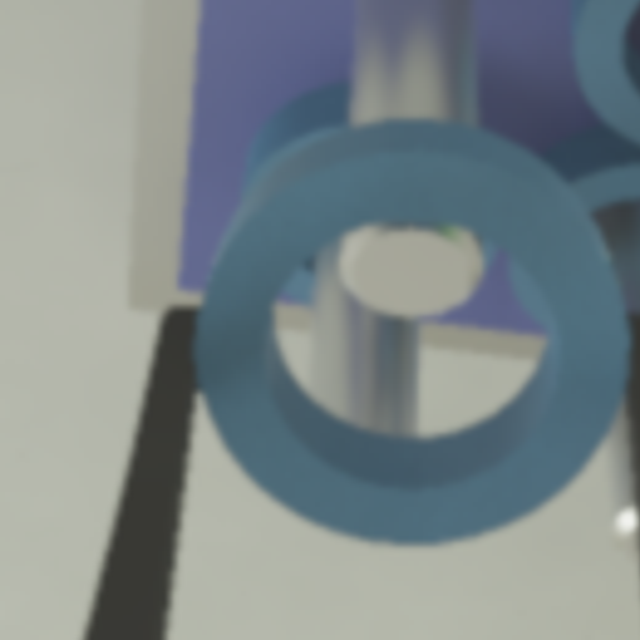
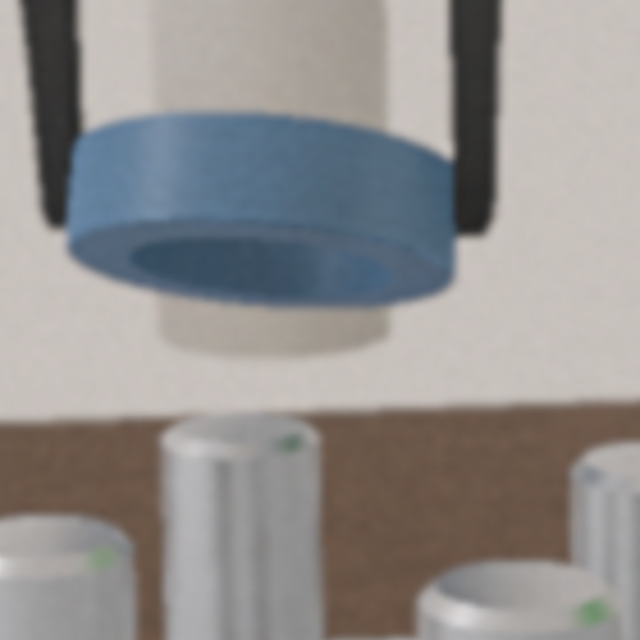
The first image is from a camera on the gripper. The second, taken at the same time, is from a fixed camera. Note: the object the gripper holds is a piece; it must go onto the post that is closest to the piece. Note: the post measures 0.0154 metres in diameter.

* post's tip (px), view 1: (411, 274)
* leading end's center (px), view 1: (412, 314)
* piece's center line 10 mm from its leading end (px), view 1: (411, 357)
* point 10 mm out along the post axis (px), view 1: (409, 342)
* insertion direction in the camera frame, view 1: [0.02, -0.73, 0.69]
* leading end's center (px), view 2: (259, 268)
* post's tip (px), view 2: (239, 426)
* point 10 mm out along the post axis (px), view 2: (237, 326)
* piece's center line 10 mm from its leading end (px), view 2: (267, 172)
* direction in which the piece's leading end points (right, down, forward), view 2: [-0.08, 0.96, -0.28]
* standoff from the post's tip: 14.2 mm
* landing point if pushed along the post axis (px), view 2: (262, 407)
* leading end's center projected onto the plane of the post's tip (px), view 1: (413, 215)
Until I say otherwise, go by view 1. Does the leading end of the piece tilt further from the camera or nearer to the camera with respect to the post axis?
further
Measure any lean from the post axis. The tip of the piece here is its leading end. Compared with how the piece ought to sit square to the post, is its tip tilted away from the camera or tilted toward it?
Away from the camera
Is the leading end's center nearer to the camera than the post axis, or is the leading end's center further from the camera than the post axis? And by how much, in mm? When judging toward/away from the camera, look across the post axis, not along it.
nearer, 8.5 mm
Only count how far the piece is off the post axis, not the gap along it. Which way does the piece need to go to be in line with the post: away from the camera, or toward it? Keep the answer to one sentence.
It needs to go away from the camera.
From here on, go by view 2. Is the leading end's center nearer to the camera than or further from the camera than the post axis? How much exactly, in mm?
further, 8.1 mm
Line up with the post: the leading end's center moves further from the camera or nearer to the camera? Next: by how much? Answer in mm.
nearer, 8.1 mm
